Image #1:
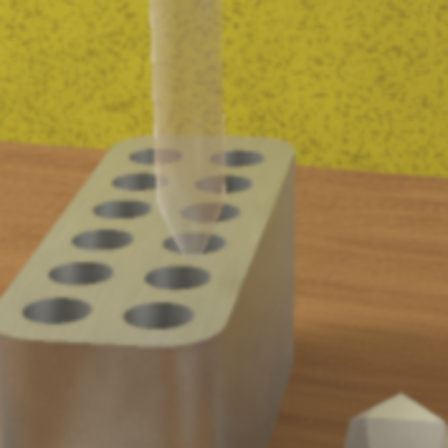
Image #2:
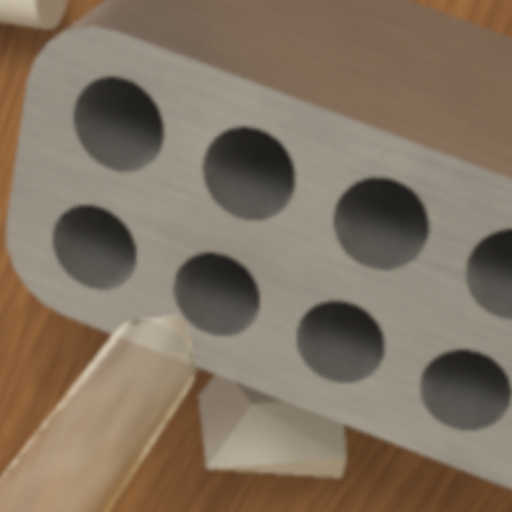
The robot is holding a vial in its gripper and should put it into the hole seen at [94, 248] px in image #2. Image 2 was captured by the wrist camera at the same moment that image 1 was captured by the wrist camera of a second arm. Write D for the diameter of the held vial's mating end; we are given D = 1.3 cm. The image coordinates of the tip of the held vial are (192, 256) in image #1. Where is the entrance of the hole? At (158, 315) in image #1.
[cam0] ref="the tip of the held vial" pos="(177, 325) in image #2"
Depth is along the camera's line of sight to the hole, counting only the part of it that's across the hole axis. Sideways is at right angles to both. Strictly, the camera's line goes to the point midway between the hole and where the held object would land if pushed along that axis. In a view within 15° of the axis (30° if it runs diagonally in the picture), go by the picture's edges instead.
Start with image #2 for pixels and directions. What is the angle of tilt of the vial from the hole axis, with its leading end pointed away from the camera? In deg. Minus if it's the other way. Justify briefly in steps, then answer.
Leading end at (177, 325)
30 mm back along its center line: (104, 427)
If it were straight, that would be at (103, 427)
The difference has a component of 1.0 px nearer to the camera
At about 5.99 px/mm, that's 1.0 / 5.99 = 0.2 mm
Its tail end leans asin(0.2 / 30) = 0° that way
So: 0

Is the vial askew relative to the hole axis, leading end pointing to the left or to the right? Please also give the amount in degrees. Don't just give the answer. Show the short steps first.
Leading end at (177, 325)
30 mm back along its center line: (104, 427)
If it were straight, that would be at (103, 427)
The difference has a component of 0.4 px to the right
At about 7.72 px/mm, that's 0.4 / 7.72 = 0.1 mm
Its tail end leans asin(0.1 / 30) = 0° that way
So: 0°

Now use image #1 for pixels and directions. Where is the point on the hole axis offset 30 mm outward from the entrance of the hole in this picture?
(154, 164)

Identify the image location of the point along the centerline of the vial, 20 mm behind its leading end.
(189, 159)

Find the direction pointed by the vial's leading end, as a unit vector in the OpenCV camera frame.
[0.06, 0.92, 0.38]

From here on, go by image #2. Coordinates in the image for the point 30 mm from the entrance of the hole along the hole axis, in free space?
(11, 339)

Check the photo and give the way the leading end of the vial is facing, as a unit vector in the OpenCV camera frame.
[0.28, -0.58, 0.77]

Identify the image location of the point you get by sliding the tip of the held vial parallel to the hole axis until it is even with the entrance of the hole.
(190, 307)

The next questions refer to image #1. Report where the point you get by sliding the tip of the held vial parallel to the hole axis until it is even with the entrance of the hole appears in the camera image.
(193, 284)
